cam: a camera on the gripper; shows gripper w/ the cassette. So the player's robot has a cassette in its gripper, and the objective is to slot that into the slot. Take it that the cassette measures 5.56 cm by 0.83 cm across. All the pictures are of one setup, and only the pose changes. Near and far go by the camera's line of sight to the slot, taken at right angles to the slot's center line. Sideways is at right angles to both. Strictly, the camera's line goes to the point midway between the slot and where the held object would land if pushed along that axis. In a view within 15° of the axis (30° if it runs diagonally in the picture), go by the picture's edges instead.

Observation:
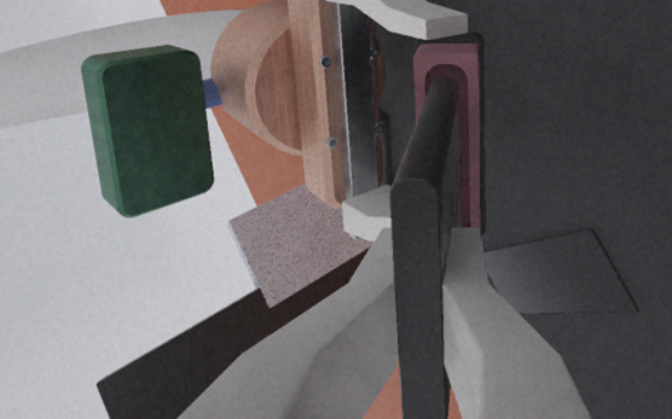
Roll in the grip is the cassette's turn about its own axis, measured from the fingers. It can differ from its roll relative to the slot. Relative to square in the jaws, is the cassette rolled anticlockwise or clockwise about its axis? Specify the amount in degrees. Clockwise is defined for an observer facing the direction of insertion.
0°
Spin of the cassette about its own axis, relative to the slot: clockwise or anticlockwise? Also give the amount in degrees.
0°
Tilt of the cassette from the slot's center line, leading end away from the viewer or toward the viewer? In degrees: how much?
0°
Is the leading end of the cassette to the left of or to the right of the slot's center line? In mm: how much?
0.0 mm
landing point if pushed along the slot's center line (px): [448, 162]

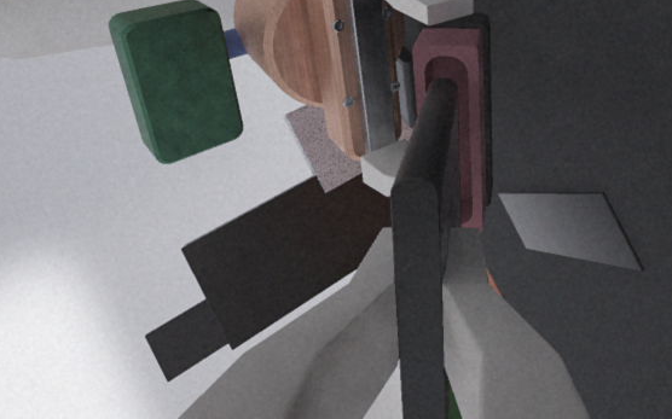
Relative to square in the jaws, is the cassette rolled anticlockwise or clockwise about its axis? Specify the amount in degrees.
0°
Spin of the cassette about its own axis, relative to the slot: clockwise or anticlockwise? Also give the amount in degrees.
0°
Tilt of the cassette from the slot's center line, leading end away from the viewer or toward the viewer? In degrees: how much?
away, 12°
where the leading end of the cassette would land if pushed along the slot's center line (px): [449, 154]

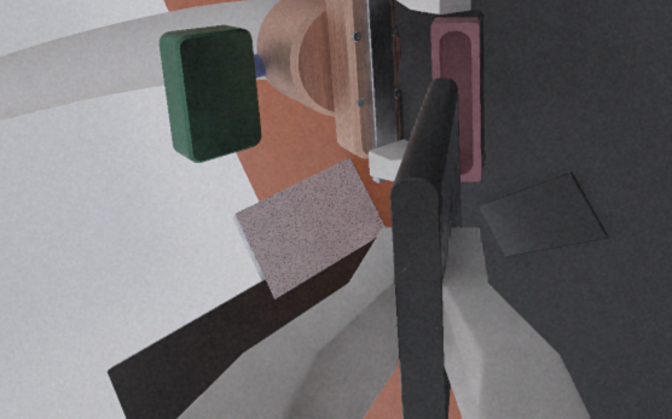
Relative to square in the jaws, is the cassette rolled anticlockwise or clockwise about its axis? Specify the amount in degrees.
0°
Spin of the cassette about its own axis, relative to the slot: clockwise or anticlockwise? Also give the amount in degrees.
0°
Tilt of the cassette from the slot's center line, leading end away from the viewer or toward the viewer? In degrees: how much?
0°
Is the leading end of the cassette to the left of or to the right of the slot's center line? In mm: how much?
0.0 mm
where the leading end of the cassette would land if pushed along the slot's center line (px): [456, 105]

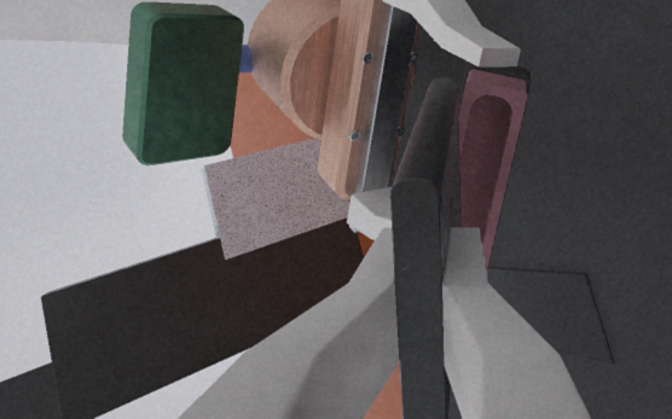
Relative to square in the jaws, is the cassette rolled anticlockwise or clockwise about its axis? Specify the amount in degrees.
0°
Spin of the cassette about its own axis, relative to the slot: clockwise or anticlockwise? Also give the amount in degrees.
anticlockwise, 12°
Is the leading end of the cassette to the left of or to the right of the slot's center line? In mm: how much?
left, 9.6 mm
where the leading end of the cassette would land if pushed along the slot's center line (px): [448, 159]

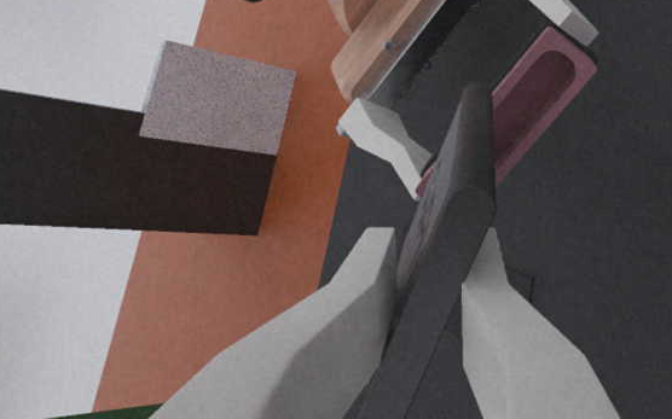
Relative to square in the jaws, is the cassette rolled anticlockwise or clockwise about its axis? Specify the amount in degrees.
clockwise, 22°
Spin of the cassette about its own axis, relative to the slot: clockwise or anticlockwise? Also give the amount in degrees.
anticlockwise, 17°
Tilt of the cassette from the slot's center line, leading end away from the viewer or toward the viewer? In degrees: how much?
toward, 3°
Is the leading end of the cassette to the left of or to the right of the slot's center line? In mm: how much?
left, 10.6 mm
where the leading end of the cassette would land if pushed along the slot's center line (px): [452, 160]

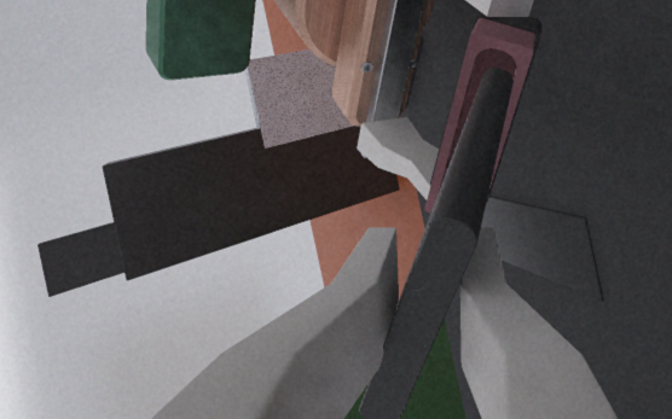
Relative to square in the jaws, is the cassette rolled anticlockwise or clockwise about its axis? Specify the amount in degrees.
clockwise, 20°
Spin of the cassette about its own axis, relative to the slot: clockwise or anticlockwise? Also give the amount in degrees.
clockwise, 5°
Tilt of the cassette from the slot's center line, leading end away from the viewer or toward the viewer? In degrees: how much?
0°
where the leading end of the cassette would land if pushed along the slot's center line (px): [476, 131]
